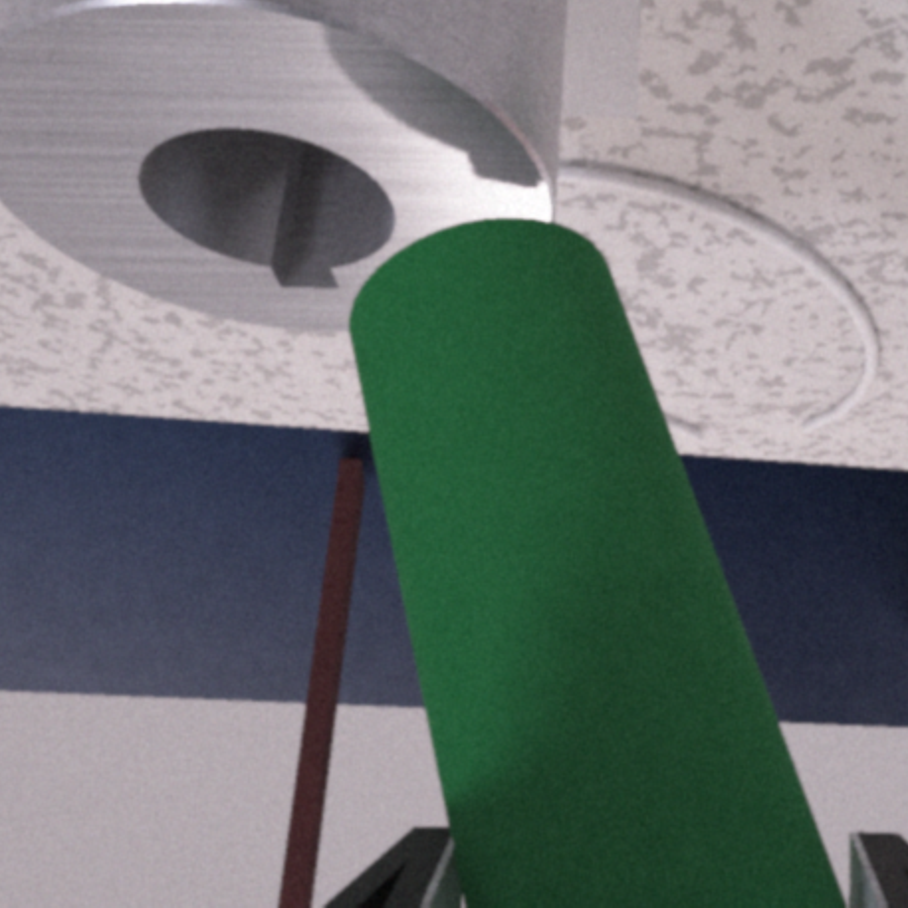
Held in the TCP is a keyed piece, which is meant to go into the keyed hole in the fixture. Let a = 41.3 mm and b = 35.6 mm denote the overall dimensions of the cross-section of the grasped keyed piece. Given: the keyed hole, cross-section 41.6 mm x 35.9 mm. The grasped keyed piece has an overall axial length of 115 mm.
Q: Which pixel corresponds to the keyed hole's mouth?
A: (270, 205)
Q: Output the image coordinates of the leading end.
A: (482, 304)
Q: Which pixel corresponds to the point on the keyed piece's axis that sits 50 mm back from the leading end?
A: (579, 643)
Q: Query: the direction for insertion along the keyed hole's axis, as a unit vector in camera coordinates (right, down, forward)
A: [0.01, -0.90, 0.44]
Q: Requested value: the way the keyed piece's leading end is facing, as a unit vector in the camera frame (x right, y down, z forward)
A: [-0.29, -0.79, 0.54]
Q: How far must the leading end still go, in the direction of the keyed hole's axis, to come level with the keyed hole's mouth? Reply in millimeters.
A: 18.6 mm
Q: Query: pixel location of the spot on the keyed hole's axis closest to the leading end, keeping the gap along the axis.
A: (249, 318)
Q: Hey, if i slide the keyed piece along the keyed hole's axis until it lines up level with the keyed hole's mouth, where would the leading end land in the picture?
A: (492, 189)
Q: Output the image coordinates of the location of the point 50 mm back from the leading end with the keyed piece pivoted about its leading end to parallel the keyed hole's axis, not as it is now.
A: (449, 681)
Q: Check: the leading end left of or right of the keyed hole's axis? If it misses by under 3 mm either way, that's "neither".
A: Right
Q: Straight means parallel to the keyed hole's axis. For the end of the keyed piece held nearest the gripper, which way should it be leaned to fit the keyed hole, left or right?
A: left
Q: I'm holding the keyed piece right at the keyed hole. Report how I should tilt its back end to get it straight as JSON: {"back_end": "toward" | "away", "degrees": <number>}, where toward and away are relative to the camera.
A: {"back_end": "away", "degrees": 13}
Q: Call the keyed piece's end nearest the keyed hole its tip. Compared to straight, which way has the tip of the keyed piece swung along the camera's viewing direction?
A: Away from the camera
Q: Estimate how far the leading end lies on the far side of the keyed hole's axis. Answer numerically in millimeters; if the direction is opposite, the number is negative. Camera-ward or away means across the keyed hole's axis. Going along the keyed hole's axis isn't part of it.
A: -13.3
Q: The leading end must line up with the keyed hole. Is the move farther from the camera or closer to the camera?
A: Farther
